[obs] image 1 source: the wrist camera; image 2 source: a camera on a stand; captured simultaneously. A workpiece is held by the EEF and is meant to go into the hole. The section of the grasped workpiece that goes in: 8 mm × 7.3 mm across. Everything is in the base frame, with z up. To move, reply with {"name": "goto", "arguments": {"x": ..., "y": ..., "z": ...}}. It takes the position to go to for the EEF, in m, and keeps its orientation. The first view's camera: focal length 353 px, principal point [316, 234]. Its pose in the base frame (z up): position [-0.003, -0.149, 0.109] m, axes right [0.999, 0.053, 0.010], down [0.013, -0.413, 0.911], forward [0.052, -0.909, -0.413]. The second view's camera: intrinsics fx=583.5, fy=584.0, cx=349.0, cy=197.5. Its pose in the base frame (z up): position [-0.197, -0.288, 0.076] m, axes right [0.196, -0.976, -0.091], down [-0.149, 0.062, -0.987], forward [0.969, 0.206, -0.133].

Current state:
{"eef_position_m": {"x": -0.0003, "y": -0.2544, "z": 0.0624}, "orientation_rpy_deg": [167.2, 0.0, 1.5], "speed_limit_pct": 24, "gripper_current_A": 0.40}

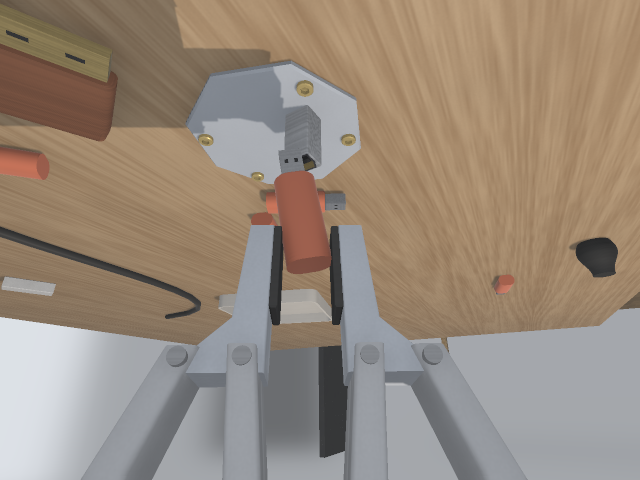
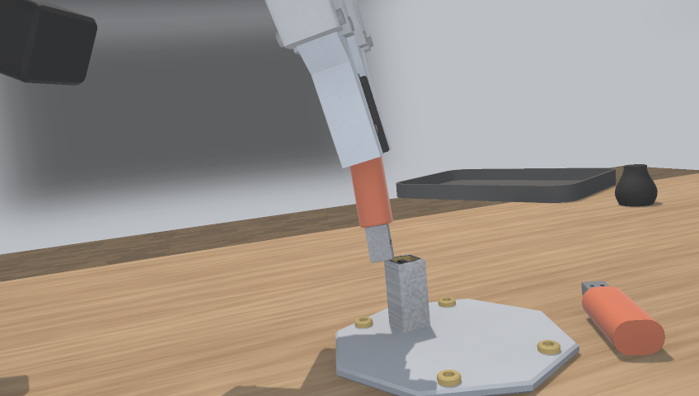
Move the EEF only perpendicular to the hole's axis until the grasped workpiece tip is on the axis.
{"name": "goto", "arguments": {"x": 0.0048, "y": -0.2610, "z": 0.0624}}
